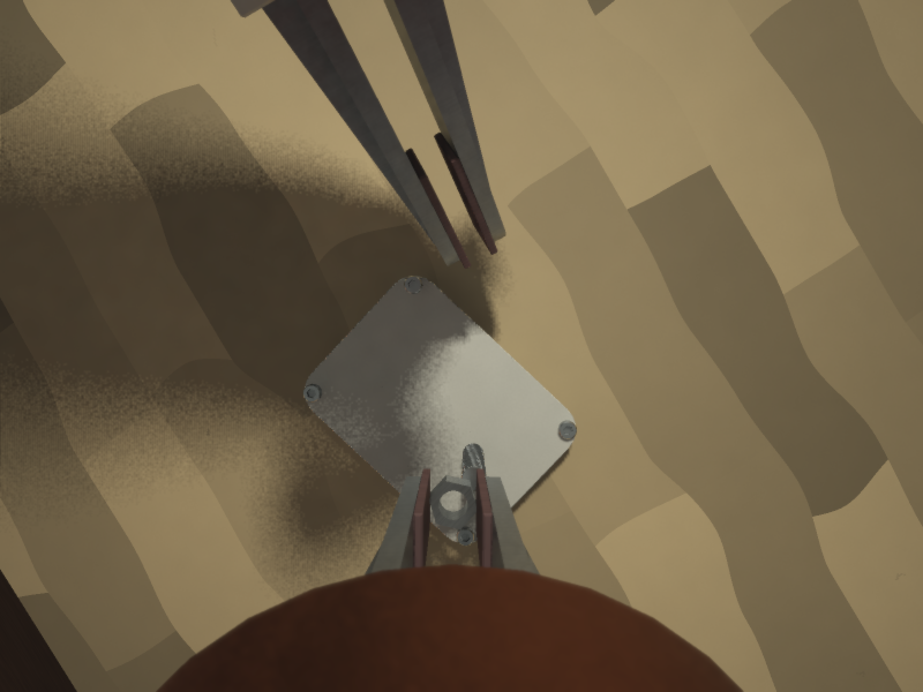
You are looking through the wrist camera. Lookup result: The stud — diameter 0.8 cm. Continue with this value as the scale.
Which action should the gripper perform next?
Swing the gripped nut's back end 3 degrees farther from the camera, pivoting on its leading end. Move the gripped nut 6.1 mm right and 5.8 mm closer to the camera. Then guide it straight on.
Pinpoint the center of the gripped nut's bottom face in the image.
(453, 497)
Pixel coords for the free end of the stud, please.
(473, 479)
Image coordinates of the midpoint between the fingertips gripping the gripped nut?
(453, 498)
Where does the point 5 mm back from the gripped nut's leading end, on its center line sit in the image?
(453, 503)
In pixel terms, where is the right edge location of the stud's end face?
(486, 479)
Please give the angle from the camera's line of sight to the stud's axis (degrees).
19 degrees
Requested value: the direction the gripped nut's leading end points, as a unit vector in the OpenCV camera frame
[-0.02, 0.02, 1.00]
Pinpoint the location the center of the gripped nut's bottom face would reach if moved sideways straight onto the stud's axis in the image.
(473, 479)
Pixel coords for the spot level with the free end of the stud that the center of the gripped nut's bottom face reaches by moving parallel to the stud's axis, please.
(453, 496)
